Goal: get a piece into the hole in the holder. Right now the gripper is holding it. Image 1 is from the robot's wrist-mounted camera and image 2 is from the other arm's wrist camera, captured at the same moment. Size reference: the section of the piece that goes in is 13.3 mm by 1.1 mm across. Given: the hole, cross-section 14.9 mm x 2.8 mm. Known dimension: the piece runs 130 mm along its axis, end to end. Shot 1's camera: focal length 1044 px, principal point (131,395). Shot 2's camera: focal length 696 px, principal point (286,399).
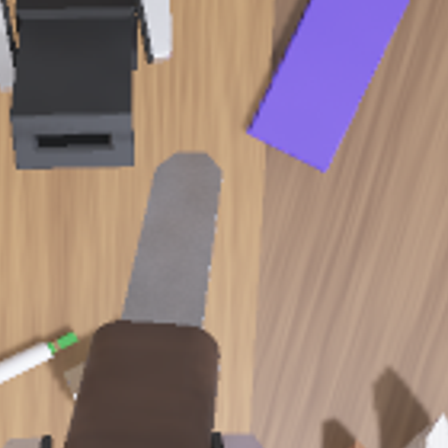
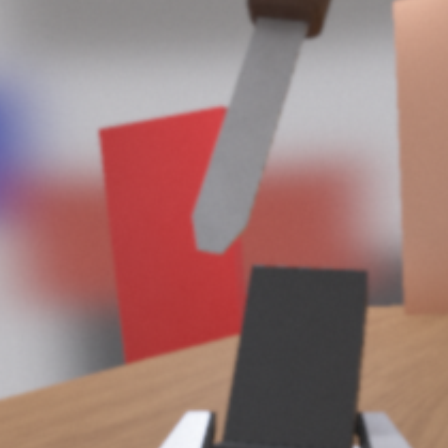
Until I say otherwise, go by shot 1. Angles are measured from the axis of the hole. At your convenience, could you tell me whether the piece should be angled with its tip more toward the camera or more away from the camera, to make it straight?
Toward
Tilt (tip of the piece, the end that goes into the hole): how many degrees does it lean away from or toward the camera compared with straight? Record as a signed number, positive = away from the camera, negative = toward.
7°
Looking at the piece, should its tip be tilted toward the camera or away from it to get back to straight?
toward
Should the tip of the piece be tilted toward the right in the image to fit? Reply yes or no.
no
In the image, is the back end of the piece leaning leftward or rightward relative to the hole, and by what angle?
Leftward, 8°
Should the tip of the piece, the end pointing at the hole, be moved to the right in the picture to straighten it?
No
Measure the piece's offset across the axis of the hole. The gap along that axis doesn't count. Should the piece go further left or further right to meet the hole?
left
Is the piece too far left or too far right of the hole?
right
